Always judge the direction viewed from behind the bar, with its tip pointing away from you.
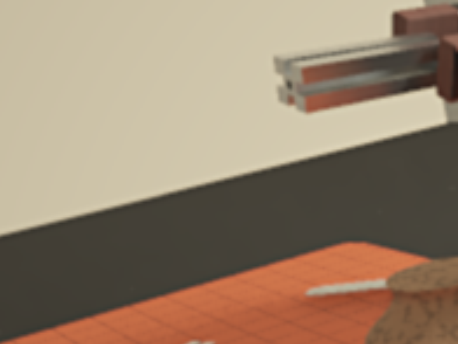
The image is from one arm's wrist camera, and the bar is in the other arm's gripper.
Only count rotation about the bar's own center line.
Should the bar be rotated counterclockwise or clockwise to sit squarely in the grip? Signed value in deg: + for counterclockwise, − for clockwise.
8.2
